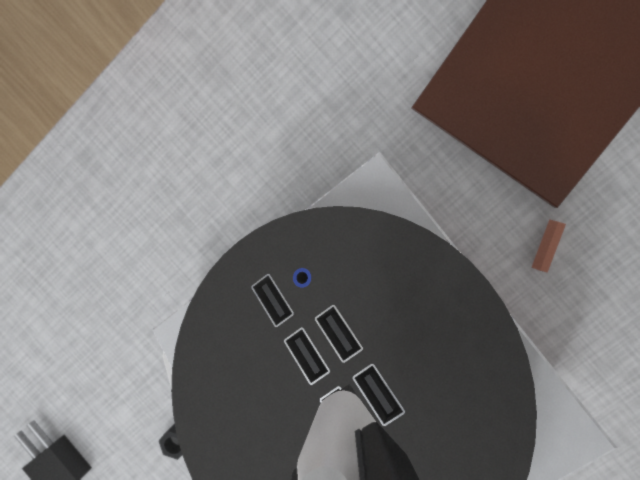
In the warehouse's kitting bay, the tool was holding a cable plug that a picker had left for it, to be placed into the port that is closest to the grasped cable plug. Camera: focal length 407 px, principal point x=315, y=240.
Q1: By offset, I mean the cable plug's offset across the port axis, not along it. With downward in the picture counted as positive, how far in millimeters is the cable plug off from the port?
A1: +0.9 mm

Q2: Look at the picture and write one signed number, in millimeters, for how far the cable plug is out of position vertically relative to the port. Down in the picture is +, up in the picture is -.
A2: +0.9 mm

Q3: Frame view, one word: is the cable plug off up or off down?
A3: down

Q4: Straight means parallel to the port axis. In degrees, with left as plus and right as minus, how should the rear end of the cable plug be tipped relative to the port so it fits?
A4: +6°

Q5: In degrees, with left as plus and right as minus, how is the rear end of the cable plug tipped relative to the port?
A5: -6°

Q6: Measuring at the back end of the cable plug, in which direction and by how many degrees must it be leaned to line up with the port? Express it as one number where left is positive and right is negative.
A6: +6°

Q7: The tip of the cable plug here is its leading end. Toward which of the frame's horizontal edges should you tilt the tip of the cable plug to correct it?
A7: Toward the bottom edge

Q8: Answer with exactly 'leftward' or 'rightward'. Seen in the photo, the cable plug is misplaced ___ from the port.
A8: leftward

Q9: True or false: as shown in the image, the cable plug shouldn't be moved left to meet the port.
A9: True

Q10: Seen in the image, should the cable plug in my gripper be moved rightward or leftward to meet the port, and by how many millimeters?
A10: Rightward, 2.7 mm
